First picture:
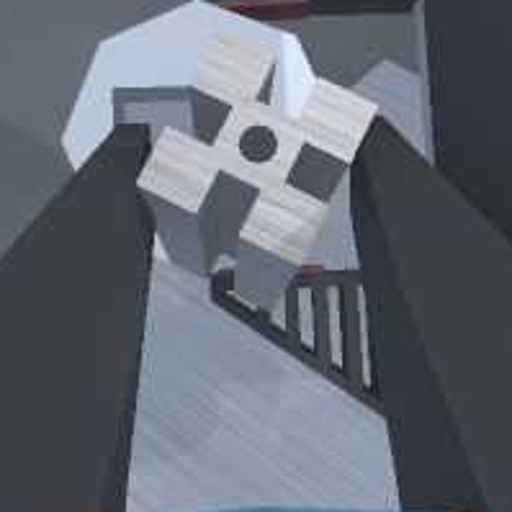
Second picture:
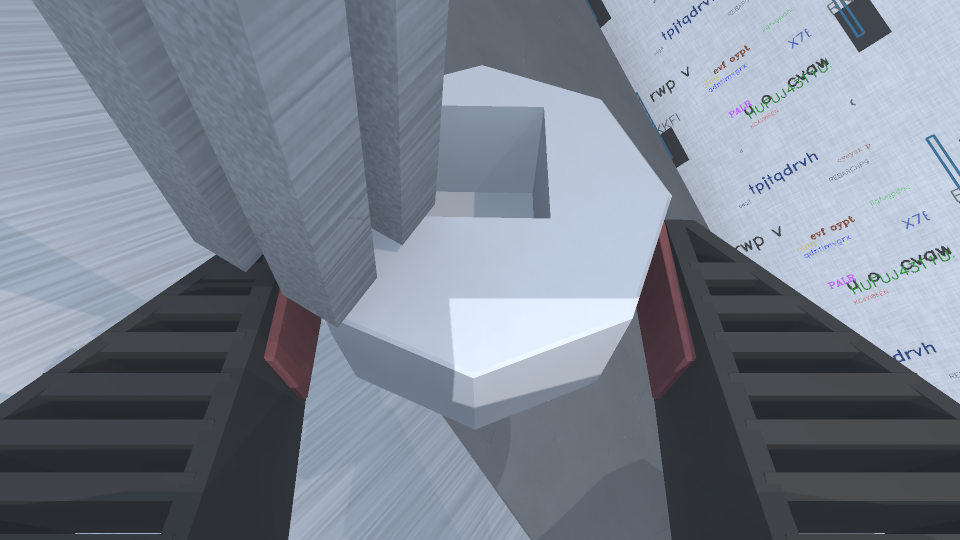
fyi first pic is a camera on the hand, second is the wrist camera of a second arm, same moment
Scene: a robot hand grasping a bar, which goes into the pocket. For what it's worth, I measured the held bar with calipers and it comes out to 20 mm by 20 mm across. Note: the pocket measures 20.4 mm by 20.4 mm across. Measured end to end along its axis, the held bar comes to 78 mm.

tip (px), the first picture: (245, 237)
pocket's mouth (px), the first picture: (168, 141)
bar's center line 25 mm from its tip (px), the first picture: (248, 216)
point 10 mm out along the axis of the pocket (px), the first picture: (164, 135)
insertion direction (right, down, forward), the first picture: [0.00, 0.10, 0.99]
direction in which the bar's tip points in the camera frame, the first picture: [-0.02, 0.22, 0.98]
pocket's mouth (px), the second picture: (473, 157)
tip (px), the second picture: (320, 221)
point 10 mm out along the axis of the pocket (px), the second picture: (472, 100)
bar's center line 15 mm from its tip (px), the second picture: (297, 134)
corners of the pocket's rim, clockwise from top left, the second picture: (406, 105), (544, 106), (550, 218), (391, 215)
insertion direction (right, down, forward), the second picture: [0.00, 0.51, 0.86]
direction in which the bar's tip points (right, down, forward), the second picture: [-0.11, 0.48, 0.87]
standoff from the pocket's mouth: 3 mm
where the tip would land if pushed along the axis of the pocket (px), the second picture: (326, 235)
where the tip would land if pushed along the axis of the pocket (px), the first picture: (245, 237)
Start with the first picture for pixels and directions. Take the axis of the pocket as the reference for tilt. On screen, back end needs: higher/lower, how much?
Lower, 7°
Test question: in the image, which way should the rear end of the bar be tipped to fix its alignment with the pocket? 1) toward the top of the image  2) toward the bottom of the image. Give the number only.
2
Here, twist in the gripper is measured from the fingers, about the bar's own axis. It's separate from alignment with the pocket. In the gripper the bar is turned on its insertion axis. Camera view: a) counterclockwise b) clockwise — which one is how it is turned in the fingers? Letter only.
b
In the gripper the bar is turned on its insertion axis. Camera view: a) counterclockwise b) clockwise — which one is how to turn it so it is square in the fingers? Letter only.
a
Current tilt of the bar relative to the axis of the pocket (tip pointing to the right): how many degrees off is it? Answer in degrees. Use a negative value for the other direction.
-2
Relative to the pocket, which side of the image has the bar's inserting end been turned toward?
Left
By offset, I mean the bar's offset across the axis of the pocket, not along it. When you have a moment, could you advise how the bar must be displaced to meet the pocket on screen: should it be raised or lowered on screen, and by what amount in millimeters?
Raised, 18 mm
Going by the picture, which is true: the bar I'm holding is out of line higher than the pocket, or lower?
lower
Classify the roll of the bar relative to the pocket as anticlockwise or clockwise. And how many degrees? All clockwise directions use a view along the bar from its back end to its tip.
clockwise, 28°
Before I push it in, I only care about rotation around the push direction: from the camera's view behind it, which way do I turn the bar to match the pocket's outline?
Counterclockwise
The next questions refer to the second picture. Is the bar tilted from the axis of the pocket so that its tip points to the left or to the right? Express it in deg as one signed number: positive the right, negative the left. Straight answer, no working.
-6
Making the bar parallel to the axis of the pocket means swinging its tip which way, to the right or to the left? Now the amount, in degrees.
right, 6°
